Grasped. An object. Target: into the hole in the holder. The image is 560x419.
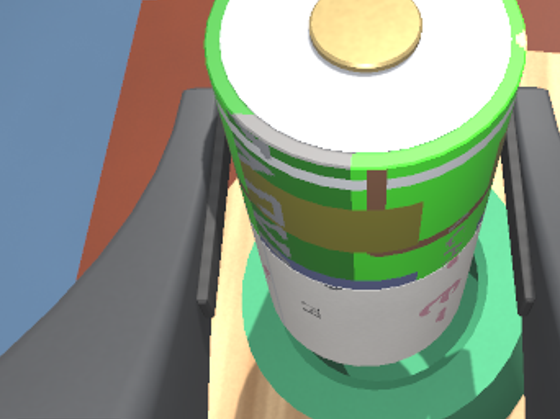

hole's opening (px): (380, 280)
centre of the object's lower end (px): (366, 270)
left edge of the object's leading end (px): (269, 268)
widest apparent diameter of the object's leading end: 195 px
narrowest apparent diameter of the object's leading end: 180 px
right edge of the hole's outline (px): (477, 273)
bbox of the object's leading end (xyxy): [268, 185, 463, 366]
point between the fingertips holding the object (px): (365, 96)
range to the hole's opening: 13.8 cm
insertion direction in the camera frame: [0.22, 0.43, 0.87]
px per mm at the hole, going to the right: 5.6
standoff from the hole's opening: 5.3 mm
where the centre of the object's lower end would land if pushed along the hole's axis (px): (373, 280)
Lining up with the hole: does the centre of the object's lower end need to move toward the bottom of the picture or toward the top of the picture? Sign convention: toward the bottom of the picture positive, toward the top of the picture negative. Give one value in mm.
0.1
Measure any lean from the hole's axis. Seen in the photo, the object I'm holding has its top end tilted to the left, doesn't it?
No
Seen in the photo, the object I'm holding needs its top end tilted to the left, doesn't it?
Yes
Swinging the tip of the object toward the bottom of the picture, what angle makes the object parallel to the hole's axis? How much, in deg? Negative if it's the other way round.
-5
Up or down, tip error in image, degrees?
Down 5°
